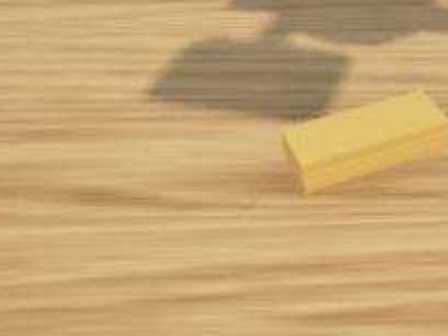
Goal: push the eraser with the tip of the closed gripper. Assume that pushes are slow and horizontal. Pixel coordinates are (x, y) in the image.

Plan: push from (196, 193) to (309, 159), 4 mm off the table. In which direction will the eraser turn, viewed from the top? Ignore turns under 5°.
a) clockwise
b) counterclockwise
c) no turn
c
